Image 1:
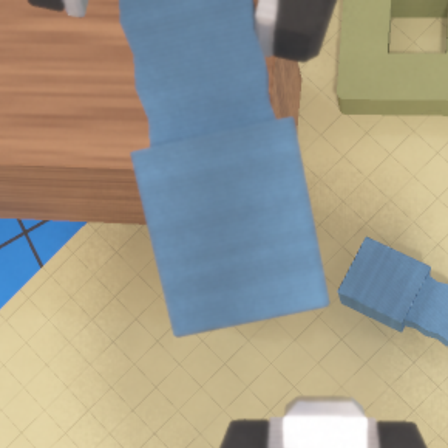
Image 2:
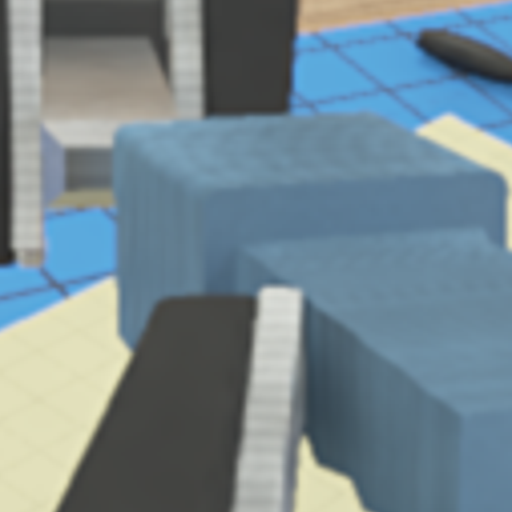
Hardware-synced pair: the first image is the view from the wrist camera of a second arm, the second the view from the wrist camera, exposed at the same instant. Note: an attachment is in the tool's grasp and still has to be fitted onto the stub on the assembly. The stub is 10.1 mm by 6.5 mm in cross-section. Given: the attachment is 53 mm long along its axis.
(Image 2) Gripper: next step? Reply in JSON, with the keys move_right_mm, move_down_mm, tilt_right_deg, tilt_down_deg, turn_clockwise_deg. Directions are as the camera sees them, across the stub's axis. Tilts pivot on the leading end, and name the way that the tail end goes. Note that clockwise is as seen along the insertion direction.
{"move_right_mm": -8.9, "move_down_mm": -2.5, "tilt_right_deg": -12, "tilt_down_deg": -2, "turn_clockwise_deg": 0}

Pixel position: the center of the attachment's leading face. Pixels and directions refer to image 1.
(255, 316)

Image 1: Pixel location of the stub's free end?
(324, 399)

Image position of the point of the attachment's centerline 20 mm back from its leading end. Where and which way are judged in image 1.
(220, 154)

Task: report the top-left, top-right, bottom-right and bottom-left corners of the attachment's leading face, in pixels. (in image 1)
(172, 338), (190, 324), (327, 296), (330, 306)

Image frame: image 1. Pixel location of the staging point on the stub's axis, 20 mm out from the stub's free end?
(327, 237)

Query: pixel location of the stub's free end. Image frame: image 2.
(112, 168)

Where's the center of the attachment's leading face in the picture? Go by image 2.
(250, 226)

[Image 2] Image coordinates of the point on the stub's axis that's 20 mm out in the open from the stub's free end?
(122, 223)

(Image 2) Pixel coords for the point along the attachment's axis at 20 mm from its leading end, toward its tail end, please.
(350, 299)

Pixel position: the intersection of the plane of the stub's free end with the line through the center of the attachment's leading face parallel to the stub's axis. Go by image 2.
(237, 199)

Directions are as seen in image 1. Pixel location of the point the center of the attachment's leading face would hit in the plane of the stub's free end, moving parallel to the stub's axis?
(255, 393)

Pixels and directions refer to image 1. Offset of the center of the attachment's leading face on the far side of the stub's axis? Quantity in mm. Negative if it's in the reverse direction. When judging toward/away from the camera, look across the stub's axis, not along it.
3
